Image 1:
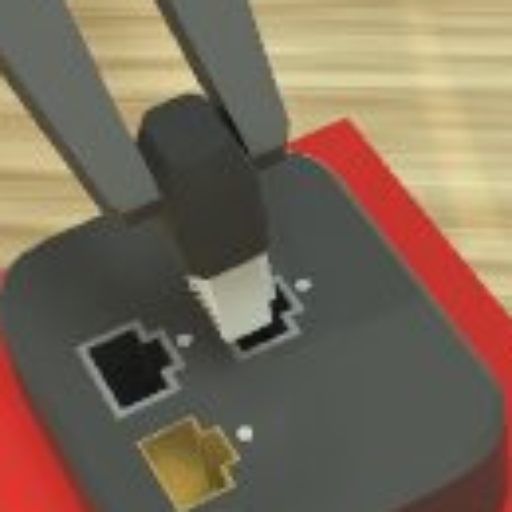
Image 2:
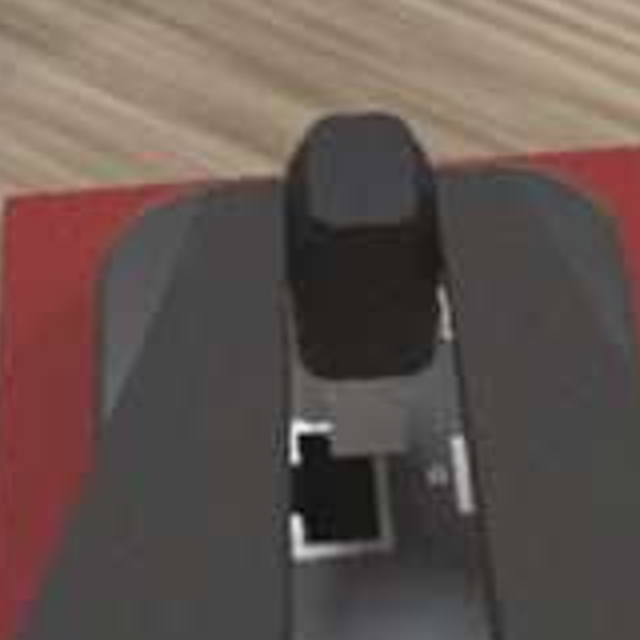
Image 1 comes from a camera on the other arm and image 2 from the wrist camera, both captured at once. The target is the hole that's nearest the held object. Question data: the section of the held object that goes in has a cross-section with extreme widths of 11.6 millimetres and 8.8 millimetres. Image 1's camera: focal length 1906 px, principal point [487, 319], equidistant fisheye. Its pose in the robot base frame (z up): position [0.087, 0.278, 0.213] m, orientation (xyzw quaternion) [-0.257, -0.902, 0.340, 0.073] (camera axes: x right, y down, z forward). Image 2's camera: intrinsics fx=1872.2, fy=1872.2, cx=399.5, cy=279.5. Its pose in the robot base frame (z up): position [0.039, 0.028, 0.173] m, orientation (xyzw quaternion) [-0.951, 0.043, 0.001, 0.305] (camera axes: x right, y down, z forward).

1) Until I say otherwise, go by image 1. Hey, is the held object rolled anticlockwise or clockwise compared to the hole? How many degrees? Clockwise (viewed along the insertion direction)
clockwise, 1°
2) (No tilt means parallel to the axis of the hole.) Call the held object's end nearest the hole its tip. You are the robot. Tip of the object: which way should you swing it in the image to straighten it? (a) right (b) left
b
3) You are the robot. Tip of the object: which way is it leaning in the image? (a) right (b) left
a
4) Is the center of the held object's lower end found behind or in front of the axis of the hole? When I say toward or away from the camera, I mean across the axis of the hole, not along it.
in front
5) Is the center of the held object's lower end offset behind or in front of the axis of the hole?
in front
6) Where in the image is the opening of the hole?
[247, 312]
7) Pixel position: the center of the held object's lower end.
[231, 304]
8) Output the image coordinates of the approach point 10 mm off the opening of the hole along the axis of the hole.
[236, 262]
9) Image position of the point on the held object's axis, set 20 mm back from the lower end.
[204, 201]
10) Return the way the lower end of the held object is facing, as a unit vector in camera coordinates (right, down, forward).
[0.06, 0.63, 0.78]
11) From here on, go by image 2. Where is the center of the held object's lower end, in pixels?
[365, 400]
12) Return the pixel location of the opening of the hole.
[337, 485]
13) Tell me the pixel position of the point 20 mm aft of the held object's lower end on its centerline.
[362, 267]
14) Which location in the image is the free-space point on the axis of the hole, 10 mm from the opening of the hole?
[331, 429]
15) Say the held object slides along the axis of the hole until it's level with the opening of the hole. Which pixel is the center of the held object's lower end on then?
[368, 443]
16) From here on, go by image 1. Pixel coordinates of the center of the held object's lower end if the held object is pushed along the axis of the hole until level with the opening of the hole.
[239, 342]
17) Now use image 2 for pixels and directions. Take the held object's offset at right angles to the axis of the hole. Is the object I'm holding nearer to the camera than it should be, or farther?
It's farther than it should be.
